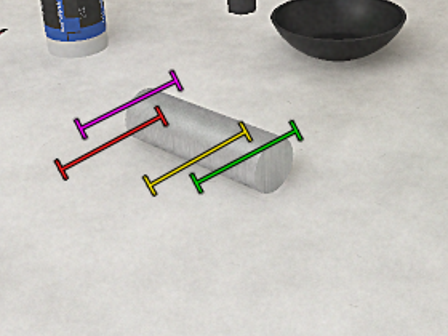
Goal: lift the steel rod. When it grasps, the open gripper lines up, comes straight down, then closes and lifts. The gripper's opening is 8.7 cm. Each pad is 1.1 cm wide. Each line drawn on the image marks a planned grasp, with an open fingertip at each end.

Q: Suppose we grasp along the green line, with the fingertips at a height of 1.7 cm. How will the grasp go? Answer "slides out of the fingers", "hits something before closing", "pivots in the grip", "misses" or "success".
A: pivots in the grip
